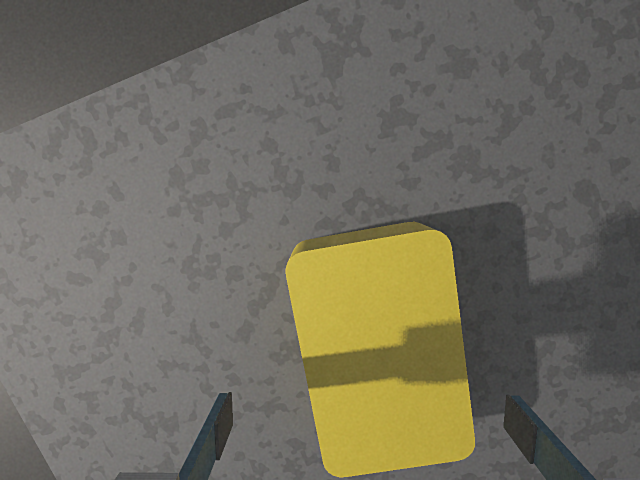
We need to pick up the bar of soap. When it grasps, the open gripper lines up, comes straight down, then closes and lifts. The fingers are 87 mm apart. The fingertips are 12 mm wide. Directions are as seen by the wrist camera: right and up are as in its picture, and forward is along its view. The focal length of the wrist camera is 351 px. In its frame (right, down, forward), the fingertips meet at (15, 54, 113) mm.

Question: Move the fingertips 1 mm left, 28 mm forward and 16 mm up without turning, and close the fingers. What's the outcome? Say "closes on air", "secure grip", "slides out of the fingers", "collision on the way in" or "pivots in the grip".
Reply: secure grip
